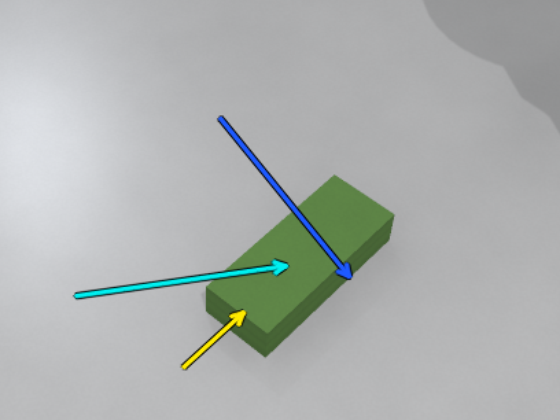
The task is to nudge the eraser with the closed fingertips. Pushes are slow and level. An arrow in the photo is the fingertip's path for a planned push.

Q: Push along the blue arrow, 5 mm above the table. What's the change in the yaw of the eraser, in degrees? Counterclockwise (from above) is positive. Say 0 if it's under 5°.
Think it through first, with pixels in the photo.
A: The push goes from (220, 118) to (349, 276).
In the photo, it goes mostly down.
The center of mass is at (301, 262).
The push's line passes right of the center of mass.
Pushing down, right of the center of mass, turns it clockwise.
Answer: -59
